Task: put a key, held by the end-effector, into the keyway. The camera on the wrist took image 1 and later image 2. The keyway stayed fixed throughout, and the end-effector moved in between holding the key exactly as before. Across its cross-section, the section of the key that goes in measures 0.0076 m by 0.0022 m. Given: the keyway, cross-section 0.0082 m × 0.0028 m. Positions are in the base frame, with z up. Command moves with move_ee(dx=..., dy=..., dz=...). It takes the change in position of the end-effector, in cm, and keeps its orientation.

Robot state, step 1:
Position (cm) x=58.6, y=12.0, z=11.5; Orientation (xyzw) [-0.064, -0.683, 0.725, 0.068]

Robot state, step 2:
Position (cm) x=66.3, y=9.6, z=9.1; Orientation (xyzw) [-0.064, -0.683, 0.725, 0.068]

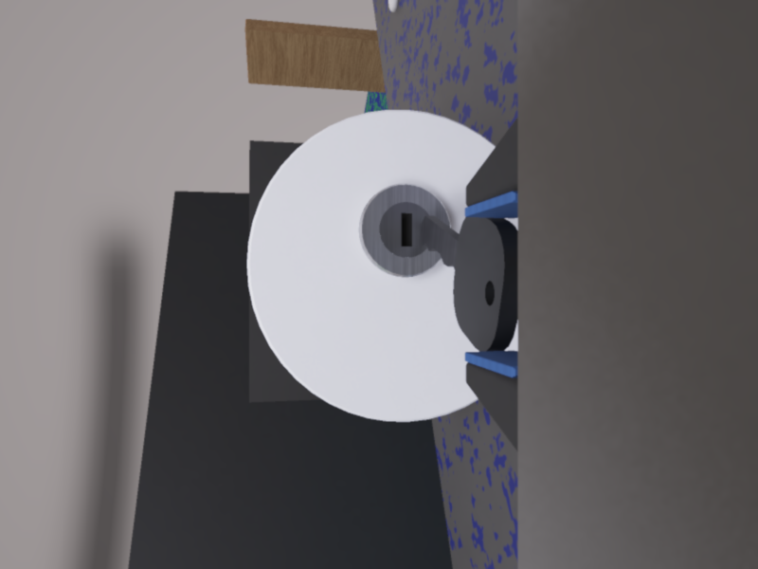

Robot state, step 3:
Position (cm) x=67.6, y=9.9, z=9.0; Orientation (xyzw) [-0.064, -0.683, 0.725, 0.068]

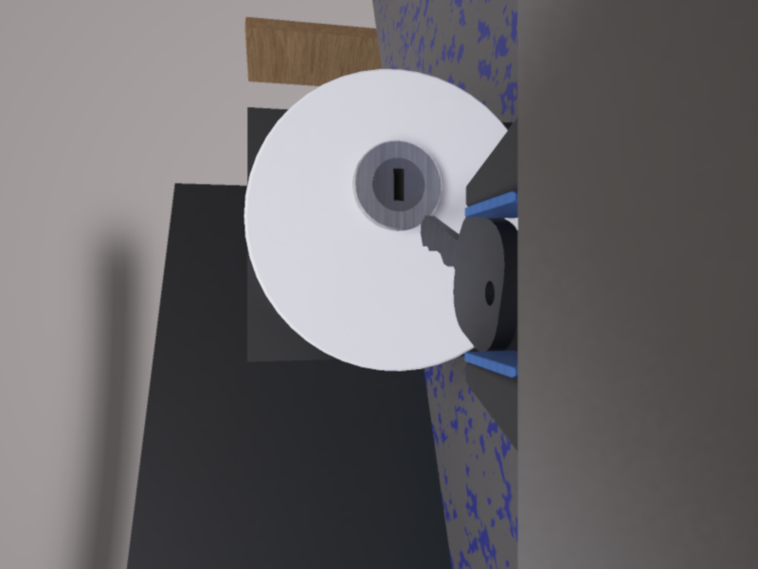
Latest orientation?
[-0.064, -0.683, 0.725, 0.068]

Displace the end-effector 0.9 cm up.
move_ee(dx=0.0, dy=0.0, dz=0.9)

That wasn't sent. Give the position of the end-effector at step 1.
x=58.6, y=12.0, z=11.5
